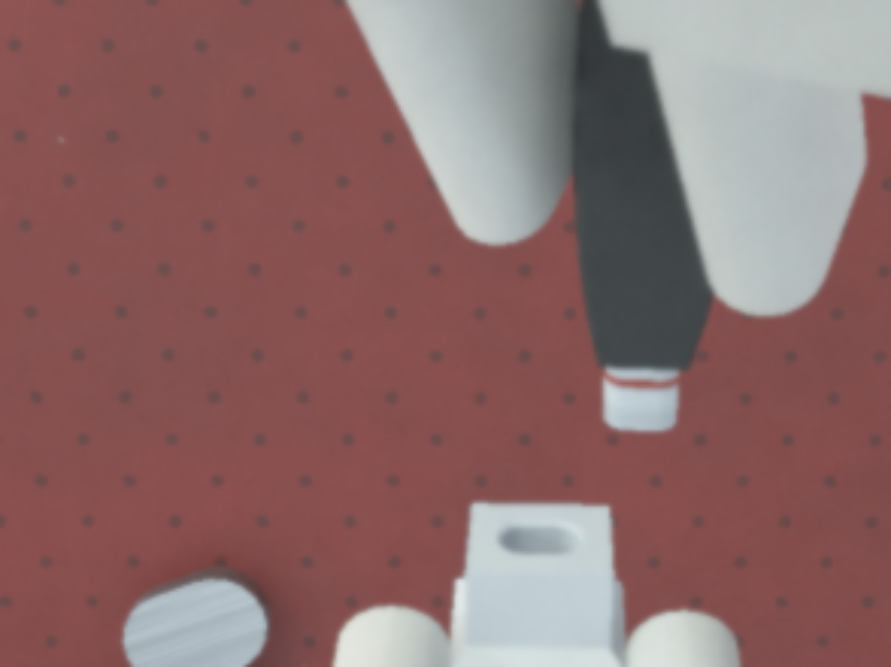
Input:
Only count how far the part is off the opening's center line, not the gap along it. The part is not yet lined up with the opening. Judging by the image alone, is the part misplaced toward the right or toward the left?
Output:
Toward the right
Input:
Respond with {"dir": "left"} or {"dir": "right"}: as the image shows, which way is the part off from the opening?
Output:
{"dir": "right"}
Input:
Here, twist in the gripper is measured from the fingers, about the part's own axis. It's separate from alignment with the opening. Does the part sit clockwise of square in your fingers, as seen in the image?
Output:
No
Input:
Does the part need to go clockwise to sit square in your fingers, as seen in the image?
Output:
Yes
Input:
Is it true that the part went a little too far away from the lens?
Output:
Yes
